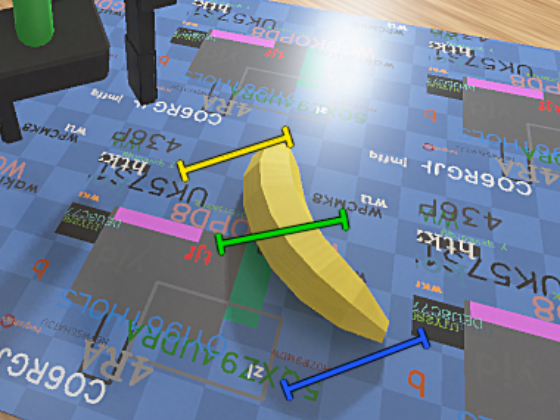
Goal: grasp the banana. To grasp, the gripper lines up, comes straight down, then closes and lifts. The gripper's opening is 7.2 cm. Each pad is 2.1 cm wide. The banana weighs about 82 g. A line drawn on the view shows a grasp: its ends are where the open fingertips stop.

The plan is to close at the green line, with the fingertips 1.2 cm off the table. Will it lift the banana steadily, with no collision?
Yes
